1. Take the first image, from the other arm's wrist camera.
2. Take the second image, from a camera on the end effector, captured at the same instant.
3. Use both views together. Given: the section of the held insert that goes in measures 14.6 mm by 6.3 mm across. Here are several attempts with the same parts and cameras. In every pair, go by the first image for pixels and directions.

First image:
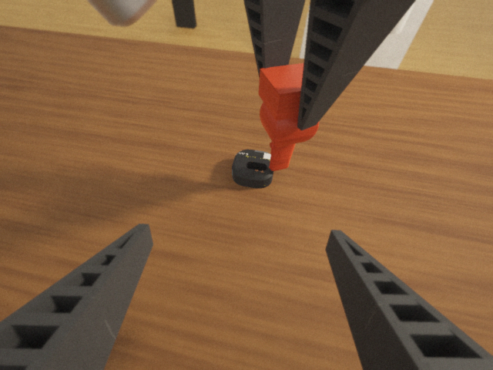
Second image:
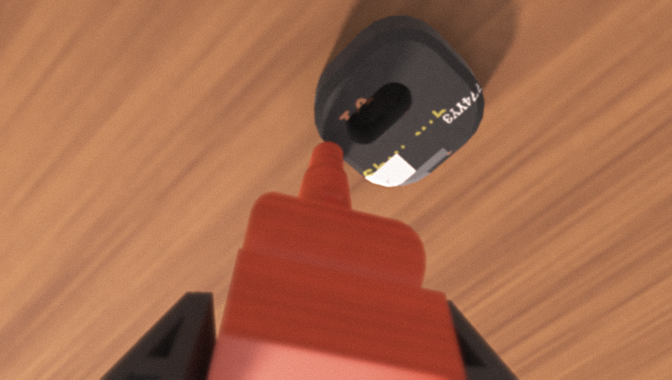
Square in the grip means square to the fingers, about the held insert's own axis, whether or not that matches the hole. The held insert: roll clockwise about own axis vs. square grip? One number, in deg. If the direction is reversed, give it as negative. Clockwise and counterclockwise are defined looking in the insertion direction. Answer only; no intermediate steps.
12.9
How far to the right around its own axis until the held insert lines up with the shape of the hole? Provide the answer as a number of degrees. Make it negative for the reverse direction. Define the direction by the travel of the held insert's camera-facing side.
-28.6
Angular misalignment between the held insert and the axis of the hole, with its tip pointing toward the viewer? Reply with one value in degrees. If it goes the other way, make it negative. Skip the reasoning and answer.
0.0
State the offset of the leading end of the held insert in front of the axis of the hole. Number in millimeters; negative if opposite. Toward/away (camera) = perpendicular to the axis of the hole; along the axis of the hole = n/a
0.9
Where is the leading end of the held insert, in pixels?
[278, 166]
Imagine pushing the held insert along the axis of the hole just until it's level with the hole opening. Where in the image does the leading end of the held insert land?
[278, 169]

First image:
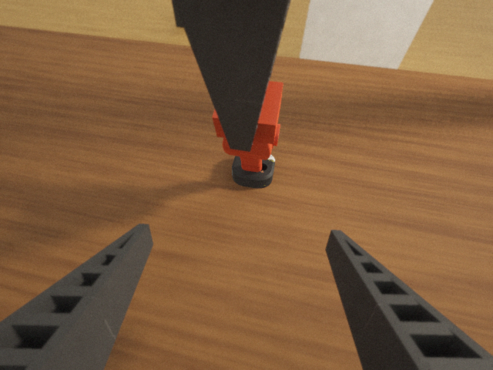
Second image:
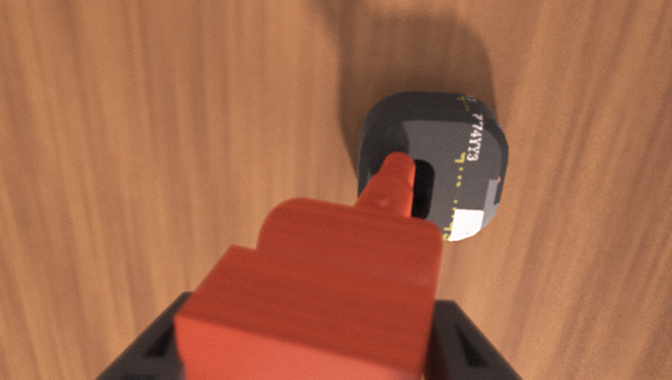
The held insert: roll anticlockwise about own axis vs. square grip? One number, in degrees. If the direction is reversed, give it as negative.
-0.1
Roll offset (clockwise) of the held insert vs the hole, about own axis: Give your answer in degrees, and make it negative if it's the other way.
0.0
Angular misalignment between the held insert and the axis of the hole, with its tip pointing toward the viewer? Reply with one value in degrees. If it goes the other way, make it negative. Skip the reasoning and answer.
-14.3
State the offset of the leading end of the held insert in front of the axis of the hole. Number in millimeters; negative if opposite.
3.4
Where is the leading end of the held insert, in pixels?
[251, 167]
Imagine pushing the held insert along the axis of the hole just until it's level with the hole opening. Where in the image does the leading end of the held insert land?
[251, 169]

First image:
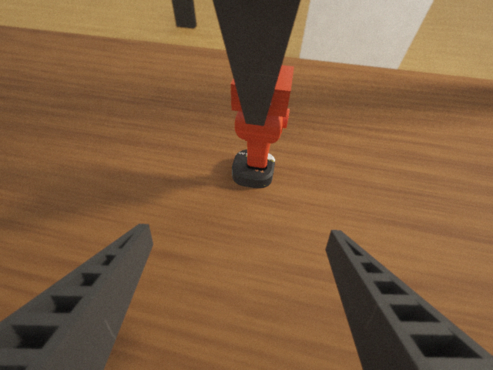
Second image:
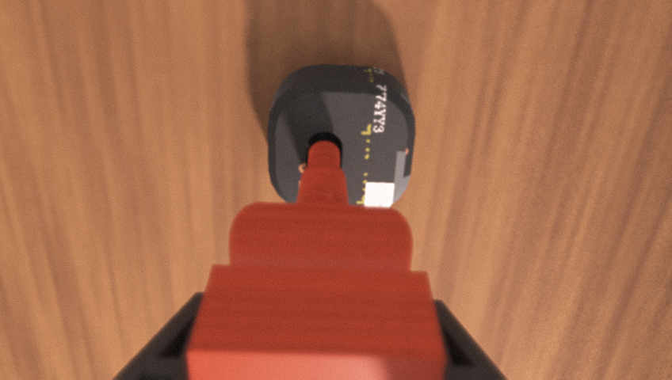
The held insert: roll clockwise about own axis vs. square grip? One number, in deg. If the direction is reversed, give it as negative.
0.0
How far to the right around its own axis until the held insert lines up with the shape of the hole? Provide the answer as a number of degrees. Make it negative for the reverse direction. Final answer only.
0.0
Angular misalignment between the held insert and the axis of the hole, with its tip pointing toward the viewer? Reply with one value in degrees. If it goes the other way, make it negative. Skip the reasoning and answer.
0.0
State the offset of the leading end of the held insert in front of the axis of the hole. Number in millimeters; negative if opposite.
0.0
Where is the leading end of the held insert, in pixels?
[256, 164]
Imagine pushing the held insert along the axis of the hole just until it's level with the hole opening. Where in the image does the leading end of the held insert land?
[256, 166]

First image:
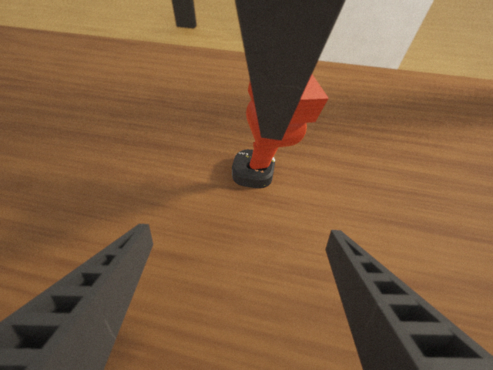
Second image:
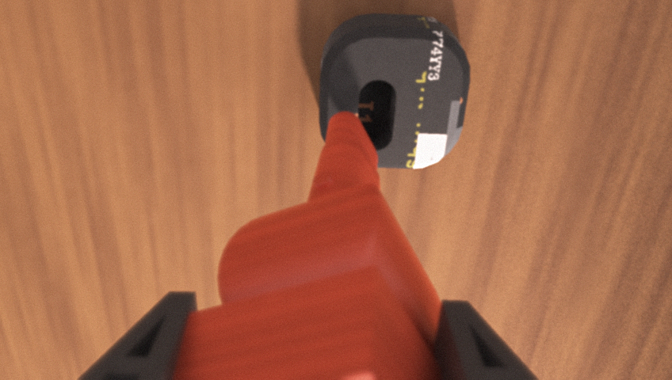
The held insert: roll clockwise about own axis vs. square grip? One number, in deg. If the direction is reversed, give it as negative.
-28.4
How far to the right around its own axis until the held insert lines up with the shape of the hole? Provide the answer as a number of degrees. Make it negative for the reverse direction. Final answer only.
-27.8
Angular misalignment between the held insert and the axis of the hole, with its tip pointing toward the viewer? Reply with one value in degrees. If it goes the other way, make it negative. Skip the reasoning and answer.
-5.7
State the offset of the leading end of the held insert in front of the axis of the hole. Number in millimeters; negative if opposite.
4.9
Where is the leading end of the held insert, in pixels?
[259, 165]
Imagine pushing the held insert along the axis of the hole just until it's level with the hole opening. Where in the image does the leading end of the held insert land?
[258, 171]
